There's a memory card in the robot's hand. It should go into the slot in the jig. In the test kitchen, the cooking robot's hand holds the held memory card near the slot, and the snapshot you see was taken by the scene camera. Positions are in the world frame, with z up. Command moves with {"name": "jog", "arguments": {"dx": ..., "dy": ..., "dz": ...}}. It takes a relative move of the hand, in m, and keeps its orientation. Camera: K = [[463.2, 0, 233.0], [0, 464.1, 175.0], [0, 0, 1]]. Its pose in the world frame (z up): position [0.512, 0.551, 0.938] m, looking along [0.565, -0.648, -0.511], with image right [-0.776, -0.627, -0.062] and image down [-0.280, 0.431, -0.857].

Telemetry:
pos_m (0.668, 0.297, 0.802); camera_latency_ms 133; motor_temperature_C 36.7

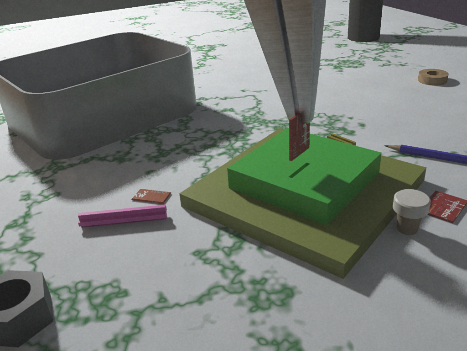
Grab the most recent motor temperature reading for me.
36.7 C
